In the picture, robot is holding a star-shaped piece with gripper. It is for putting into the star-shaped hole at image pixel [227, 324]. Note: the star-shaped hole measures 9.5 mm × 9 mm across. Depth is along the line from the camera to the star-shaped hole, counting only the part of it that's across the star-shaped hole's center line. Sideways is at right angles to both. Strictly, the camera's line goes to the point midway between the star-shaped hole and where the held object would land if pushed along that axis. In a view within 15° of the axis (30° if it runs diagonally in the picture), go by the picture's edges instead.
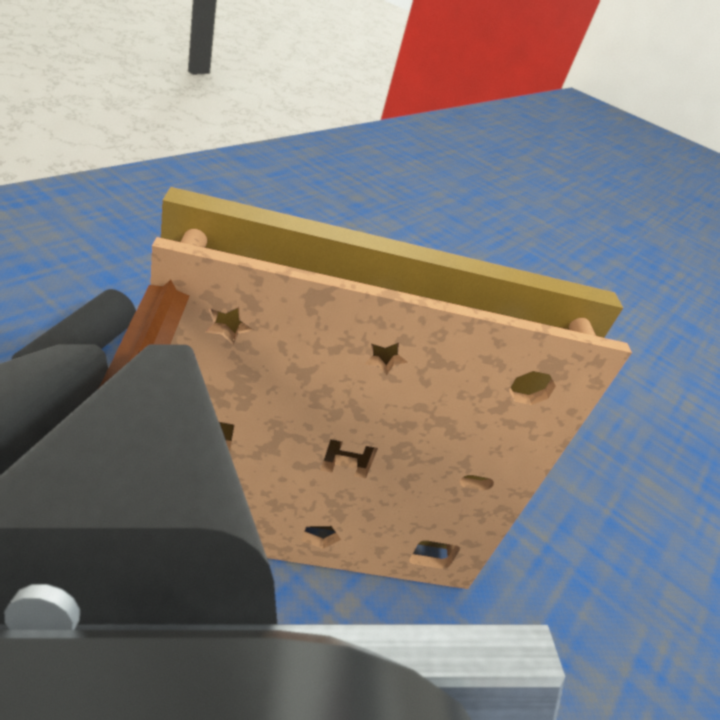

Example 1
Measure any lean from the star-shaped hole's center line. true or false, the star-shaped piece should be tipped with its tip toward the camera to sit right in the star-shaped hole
false

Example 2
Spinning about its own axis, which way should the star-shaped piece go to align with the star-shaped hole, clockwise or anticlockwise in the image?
It should go clockwise.

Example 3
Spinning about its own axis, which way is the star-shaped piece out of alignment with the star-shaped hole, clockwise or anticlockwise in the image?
It's out anticlockwise.

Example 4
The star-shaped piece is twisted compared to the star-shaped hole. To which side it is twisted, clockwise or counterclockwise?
Counterclockwise

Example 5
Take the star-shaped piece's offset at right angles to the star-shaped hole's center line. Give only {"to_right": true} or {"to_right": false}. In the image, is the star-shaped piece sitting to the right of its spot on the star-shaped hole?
{"to_right": false}

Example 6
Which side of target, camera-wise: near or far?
Near.

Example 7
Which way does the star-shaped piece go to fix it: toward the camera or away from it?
Away from the camera, 2.2 mm.
